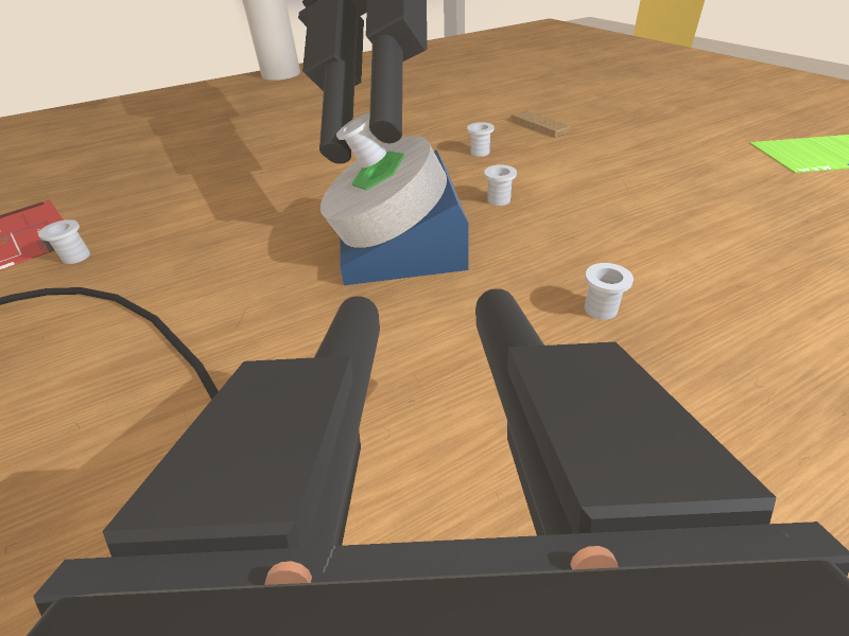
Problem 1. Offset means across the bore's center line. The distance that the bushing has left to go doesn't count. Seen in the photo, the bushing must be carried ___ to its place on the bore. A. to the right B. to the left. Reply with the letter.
B
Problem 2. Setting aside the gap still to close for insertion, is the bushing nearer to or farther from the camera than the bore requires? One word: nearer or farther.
farther
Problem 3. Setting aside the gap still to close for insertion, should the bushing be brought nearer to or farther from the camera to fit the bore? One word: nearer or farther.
nearer
